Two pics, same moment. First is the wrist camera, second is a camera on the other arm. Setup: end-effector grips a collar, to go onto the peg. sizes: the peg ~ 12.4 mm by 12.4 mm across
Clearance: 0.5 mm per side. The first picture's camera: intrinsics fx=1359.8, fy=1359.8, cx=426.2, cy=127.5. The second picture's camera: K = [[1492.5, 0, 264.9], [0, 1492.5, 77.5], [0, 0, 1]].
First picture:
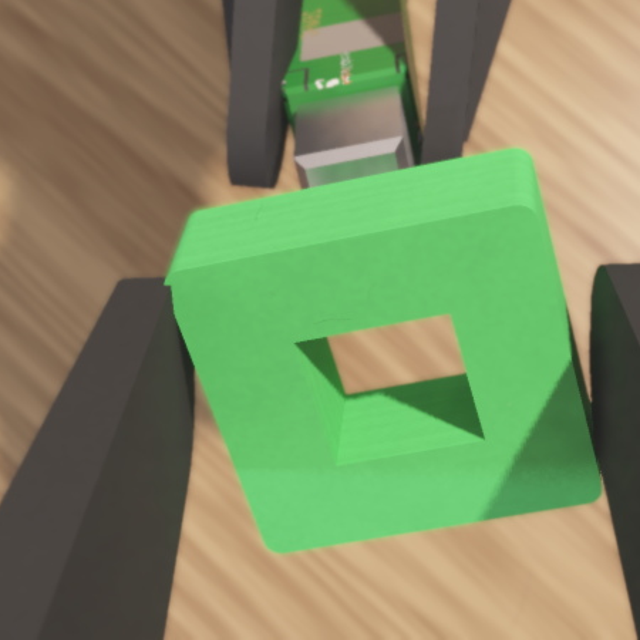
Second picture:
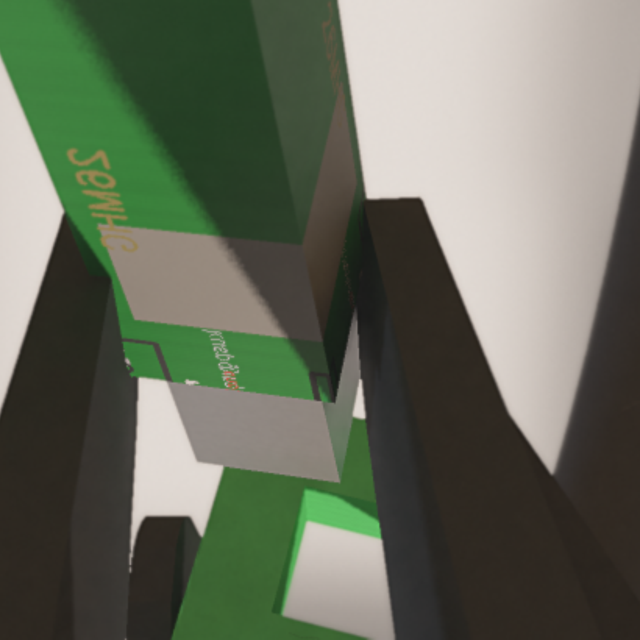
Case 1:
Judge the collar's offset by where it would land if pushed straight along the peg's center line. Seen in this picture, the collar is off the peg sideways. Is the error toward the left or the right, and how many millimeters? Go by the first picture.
Toward the right, 3.3 mm
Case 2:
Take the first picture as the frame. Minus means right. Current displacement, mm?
-3.3 mm
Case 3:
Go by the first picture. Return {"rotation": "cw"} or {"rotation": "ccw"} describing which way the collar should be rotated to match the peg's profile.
{"rotation": "cw"}
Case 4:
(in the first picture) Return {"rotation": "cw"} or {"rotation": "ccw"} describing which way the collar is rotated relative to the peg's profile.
{"rotation": "ccw"}
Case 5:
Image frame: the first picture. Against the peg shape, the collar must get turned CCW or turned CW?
CW
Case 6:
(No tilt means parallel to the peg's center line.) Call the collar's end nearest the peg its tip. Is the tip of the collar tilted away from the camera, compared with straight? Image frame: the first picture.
No
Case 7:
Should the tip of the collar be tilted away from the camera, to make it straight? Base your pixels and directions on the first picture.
Yes
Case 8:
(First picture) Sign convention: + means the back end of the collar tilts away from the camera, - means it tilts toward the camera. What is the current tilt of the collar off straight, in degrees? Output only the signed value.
+3.3
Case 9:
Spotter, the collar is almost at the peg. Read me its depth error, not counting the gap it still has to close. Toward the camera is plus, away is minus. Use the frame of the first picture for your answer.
+1.5 mm
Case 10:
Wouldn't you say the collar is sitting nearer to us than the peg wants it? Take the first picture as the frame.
Yes
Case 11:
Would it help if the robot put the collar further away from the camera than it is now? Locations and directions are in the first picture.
Yes
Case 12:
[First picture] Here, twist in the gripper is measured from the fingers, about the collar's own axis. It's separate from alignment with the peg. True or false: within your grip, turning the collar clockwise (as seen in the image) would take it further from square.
False
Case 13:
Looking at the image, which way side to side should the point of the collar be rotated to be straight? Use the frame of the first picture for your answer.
Left
